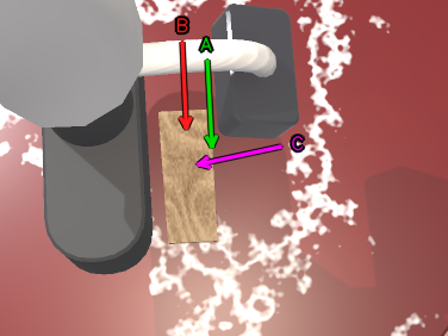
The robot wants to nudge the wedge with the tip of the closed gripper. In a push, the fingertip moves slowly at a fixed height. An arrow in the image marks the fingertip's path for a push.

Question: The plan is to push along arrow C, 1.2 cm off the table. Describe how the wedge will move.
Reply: It slides along with almost no turn.
